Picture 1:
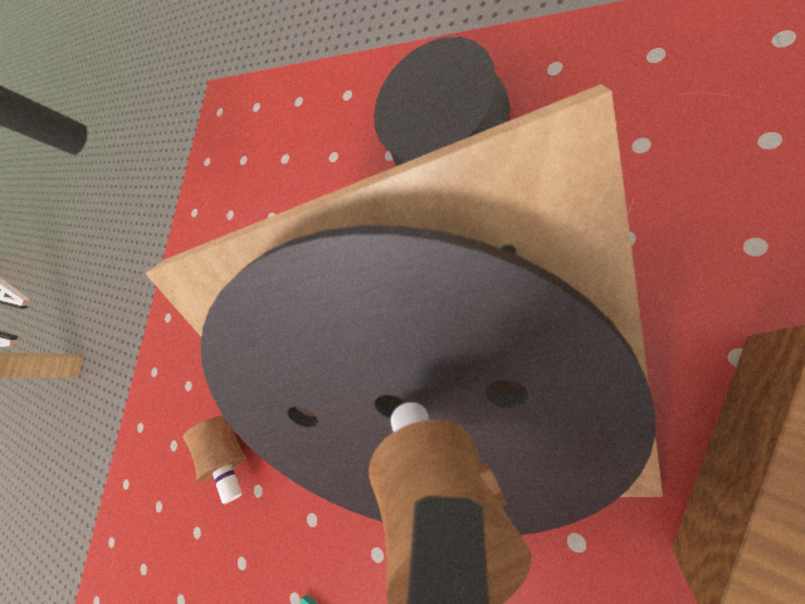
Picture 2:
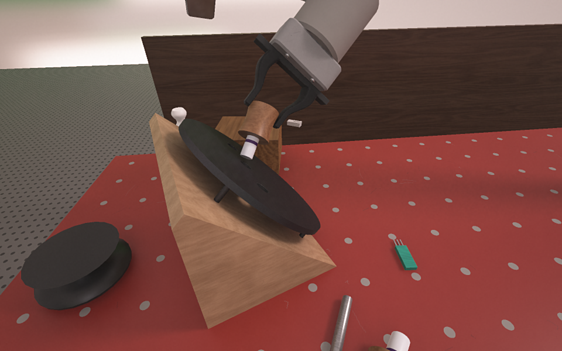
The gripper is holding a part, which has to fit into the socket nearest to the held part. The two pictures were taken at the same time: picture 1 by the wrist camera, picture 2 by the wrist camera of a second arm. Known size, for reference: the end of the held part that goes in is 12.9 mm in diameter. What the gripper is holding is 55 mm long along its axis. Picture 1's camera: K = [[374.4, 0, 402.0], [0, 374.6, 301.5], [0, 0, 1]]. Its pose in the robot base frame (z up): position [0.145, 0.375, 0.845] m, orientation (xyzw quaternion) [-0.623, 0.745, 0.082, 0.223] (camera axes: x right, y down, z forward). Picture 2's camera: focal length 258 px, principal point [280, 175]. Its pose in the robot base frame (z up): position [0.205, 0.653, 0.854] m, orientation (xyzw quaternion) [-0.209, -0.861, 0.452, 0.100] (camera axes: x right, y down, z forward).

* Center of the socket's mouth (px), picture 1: [392, 407]
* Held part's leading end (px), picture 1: [408, 416]
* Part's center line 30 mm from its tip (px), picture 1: [431, 487]
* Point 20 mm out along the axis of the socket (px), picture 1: [377, 456]
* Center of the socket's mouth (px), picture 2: [245, 164]
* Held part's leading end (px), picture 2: [246, 157]
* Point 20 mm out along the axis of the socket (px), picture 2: [258, 149]
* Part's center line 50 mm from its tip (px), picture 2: [262, 113]
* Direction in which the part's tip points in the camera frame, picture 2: [-0.32, 0.93, -0.18]
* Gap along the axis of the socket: 5.1 mm
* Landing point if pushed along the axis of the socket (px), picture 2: [242, 161]
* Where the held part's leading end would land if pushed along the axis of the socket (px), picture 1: [411, 405]

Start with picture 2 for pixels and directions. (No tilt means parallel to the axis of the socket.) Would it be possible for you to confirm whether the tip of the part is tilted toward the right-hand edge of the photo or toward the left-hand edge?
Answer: It is tilted toward the right-hand edge.

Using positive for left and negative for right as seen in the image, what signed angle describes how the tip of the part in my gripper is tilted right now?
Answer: -17°

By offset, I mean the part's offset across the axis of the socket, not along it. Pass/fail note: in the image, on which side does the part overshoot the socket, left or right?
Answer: Left

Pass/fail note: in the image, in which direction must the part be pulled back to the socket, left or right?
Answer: Right

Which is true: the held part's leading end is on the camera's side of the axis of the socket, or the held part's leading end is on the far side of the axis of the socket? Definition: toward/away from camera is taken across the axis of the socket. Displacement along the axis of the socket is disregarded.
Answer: Far side

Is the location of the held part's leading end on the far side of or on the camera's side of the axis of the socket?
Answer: Far side

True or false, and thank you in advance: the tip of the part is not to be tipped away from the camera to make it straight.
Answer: False

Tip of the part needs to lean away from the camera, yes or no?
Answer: Yes
